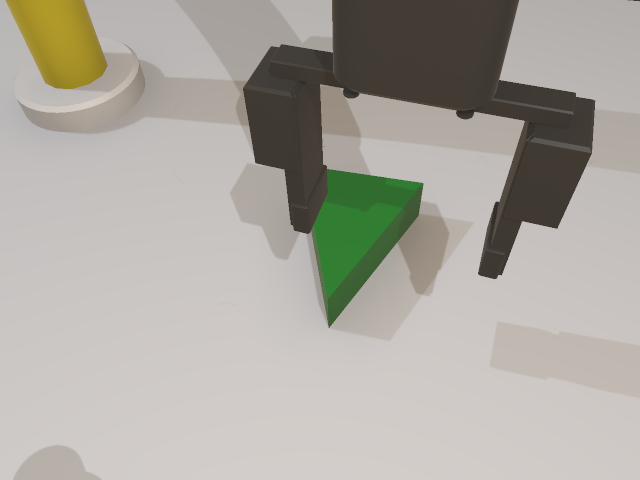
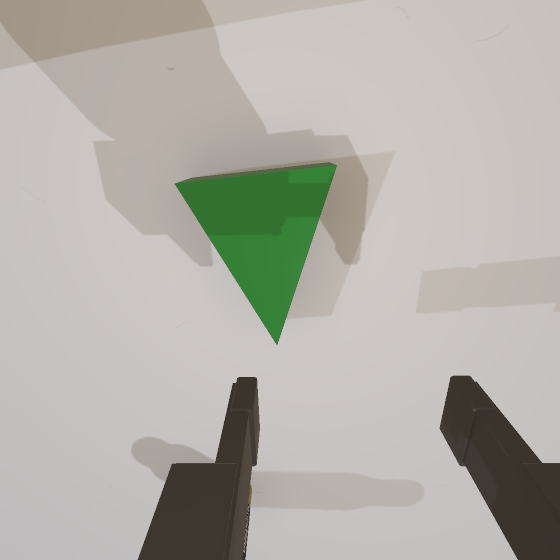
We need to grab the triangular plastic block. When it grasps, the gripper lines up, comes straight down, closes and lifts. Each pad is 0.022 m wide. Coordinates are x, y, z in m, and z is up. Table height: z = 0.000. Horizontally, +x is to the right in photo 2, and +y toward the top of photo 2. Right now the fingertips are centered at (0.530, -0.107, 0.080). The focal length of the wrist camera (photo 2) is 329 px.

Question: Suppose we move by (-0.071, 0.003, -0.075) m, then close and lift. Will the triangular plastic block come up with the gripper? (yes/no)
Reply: no

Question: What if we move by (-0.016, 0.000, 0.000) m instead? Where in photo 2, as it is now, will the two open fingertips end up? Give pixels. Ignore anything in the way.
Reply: (216, 403) and (400, 402)

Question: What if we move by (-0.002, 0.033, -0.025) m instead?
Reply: (255, 295) and (425, 293)

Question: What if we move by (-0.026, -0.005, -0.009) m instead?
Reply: (196, 396) and (366, 395)

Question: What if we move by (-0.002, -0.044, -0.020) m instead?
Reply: (259, 444) and (402, 444)
